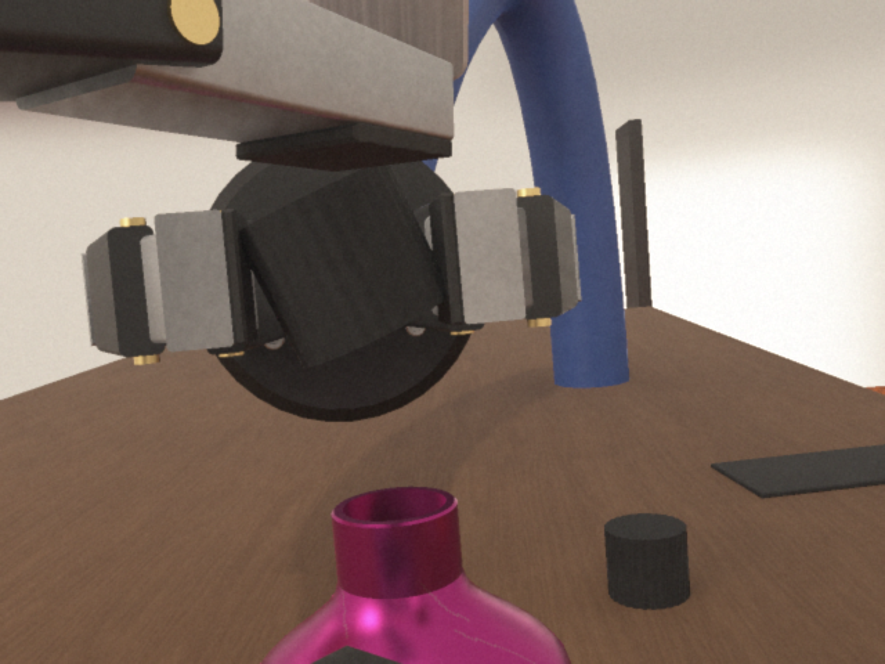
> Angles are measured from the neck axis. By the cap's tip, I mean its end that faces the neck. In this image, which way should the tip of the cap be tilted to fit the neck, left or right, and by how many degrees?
Left, 22 degrees
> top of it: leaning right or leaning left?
left
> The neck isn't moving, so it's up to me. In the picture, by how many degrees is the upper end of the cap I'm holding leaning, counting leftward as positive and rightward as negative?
22°
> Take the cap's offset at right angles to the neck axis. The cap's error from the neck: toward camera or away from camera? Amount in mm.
Away from camera, 2.1 mm.
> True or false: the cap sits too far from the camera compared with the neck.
True
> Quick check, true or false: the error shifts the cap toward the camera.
False
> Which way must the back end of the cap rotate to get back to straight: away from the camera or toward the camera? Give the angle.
Away from the camera, 2°
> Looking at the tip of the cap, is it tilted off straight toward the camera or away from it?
Away
